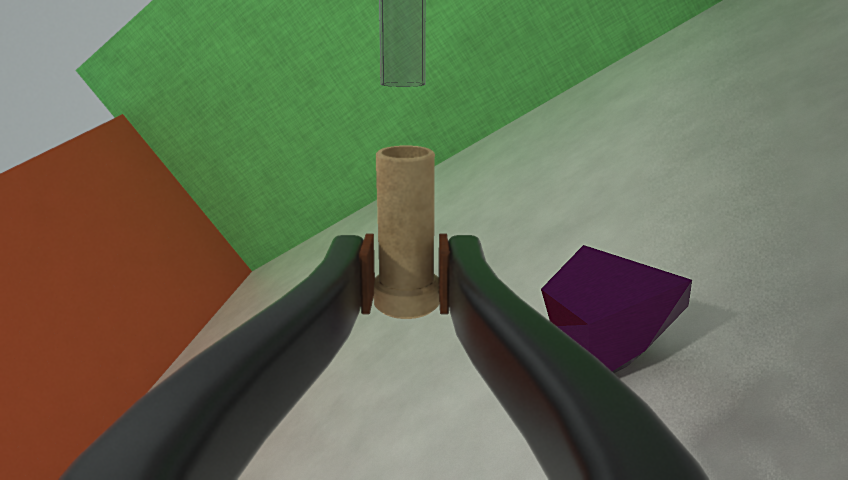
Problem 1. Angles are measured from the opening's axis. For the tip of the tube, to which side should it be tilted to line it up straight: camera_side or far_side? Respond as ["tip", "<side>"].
["tip", "far_side"]
